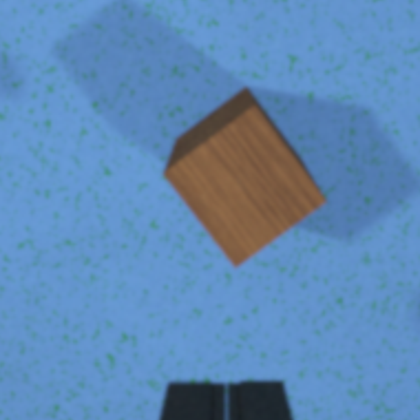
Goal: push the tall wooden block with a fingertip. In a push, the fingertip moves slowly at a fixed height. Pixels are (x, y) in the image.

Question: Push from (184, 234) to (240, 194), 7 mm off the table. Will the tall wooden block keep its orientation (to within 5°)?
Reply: No
